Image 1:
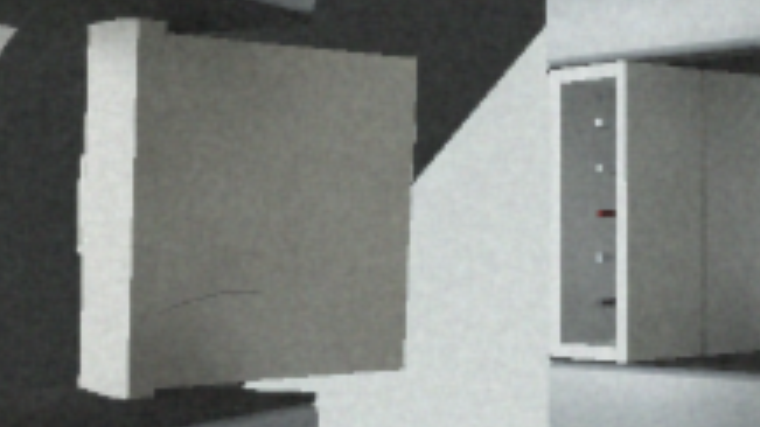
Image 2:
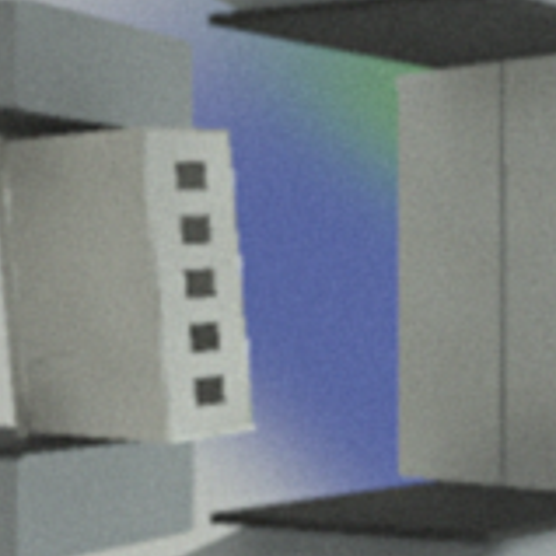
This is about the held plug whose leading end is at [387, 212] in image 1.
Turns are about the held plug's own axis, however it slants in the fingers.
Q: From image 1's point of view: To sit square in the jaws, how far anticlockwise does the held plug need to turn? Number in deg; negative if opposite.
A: 5
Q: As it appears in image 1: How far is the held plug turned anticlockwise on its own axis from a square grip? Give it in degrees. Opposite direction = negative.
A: -5
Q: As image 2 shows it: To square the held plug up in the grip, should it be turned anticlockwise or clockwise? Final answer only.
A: Clockwise
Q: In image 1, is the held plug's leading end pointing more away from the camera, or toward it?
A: Away
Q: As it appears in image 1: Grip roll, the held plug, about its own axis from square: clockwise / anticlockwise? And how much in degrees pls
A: Clockwise, 5°
